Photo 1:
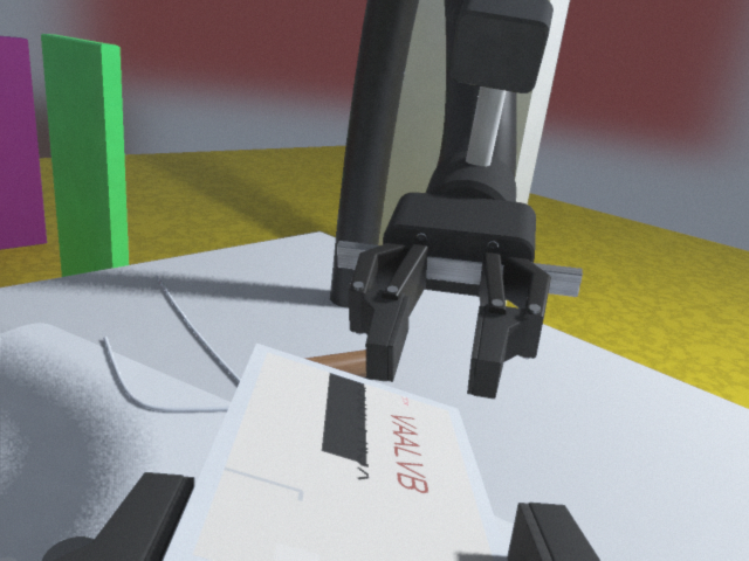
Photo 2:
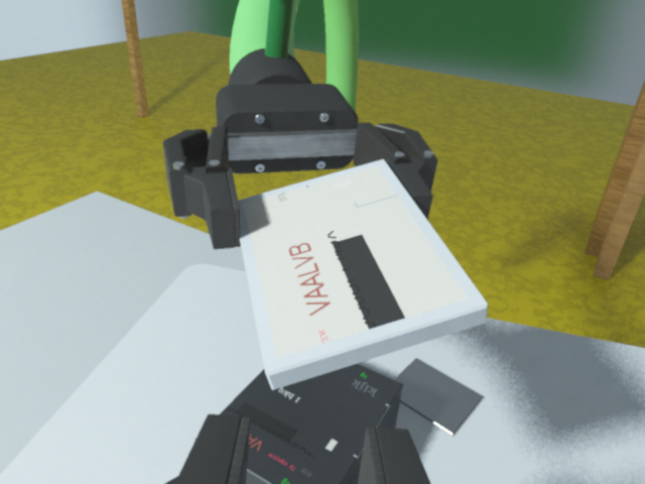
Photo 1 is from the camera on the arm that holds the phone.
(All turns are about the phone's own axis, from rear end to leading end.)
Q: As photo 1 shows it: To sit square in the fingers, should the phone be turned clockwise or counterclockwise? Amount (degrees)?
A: counterclockwise, 14°
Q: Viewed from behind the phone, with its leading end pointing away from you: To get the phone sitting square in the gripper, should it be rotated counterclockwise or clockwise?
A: counterclockwise
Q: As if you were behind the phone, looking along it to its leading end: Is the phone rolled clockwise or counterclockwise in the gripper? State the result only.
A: clockwise
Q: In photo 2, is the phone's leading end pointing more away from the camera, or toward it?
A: toward
